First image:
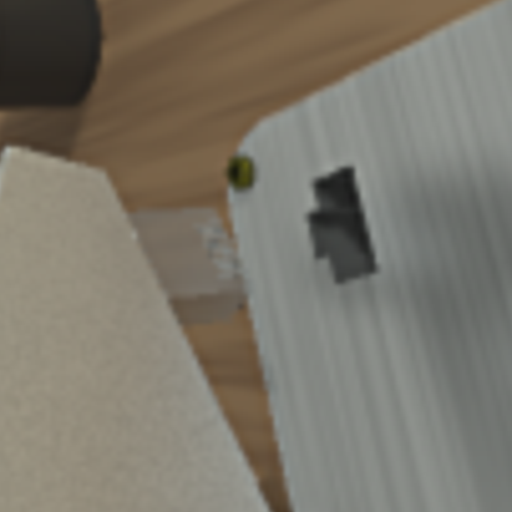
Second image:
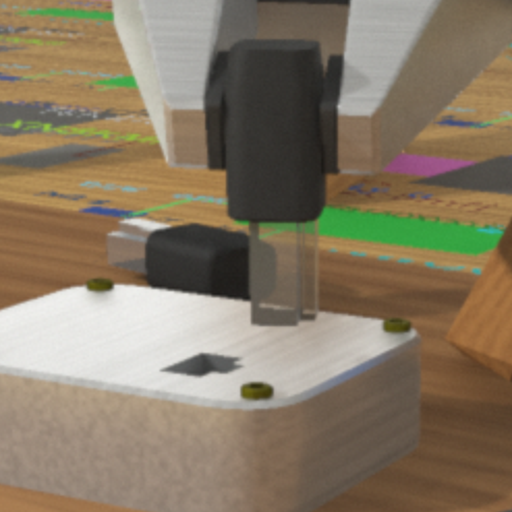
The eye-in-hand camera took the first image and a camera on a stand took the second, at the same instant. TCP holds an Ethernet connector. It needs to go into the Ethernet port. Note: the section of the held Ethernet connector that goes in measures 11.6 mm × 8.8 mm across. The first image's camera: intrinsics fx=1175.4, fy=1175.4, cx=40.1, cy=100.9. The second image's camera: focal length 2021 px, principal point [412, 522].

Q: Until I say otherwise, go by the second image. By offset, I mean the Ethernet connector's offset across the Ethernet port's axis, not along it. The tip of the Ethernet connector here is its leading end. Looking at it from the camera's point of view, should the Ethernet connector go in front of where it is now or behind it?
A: behind

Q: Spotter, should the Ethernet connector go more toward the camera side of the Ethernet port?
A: No

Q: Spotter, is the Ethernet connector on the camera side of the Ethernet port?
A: Yes

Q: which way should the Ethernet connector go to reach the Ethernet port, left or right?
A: left

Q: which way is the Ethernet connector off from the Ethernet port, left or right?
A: right

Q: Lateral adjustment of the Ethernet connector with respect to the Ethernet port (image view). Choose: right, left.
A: Left
